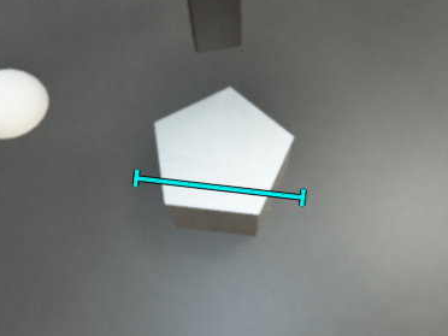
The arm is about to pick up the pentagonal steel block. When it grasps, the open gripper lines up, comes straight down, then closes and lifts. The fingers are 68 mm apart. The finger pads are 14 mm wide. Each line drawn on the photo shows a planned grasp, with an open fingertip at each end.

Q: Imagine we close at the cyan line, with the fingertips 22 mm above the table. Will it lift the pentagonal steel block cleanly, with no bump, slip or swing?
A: Yes
